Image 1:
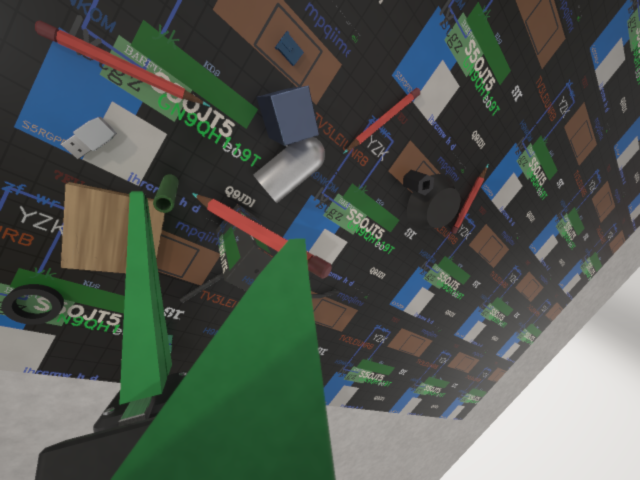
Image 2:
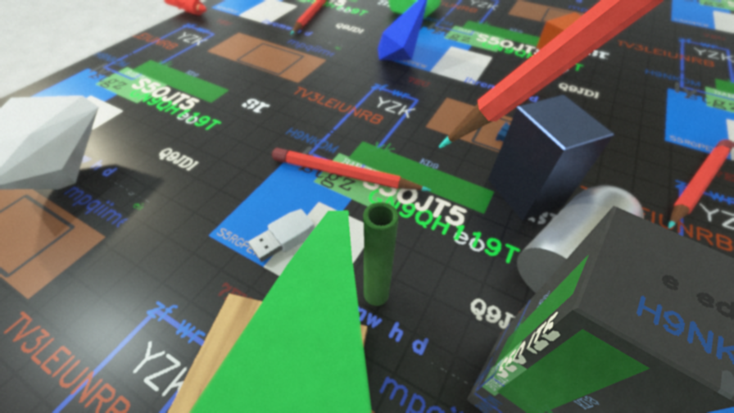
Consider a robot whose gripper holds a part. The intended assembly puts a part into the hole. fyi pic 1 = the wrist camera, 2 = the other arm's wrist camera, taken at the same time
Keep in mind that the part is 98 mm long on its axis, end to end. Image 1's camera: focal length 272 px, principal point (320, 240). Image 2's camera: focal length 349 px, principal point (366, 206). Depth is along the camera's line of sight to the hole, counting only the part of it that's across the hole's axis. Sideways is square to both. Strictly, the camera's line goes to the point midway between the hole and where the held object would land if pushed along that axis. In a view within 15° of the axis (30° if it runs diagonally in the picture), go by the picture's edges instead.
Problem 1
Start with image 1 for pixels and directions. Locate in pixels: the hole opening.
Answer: (163, 204)
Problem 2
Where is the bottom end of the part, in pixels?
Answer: (193, 193)
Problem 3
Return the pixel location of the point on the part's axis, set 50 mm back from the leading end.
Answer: (252, 228)
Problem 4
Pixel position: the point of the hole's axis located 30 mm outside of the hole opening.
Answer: (158, 221)
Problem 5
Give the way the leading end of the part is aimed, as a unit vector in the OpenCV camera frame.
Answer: [-0.81, -0.43, 0.41]
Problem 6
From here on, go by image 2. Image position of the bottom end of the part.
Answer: (439, 146)
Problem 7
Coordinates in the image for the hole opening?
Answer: (381, 214)
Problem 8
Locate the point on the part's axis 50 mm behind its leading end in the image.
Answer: (607, 18)
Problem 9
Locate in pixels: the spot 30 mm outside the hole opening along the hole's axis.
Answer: (385, 146)
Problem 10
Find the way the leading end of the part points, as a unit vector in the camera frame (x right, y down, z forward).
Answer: [-0.56, 0.42, 0.71]
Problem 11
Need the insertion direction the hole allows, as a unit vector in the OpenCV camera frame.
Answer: [0.00, 0.63, 0.78]
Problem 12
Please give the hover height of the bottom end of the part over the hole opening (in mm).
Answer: 18.5 mm
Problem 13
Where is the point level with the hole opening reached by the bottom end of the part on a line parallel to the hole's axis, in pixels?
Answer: (431, 186)
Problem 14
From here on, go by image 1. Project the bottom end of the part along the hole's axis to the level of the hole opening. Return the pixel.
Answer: (193, 185)
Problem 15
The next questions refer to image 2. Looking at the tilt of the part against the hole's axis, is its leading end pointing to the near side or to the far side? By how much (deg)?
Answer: far side, 1°
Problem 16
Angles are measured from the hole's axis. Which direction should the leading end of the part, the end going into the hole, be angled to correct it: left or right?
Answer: right
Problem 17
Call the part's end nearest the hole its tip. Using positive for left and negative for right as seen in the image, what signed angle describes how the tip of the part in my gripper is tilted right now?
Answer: 35°
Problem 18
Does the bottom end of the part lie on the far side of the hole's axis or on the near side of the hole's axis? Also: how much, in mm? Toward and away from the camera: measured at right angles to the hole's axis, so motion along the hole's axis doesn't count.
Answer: far side, 15.8 mm
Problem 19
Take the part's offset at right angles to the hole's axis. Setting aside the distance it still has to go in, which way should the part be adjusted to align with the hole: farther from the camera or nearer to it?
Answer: Nearer
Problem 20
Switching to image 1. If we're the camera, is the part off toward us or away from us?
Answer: toward us
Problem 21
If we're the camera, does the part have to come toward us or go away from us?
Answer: away from us
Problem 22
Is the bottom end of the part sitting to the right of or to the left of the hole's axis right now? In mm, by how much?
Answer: right, 14.8 mm
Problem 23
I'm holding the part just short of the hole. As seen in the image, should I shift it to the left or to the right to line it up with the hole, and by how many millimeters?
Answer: To the left, 14.8 mm
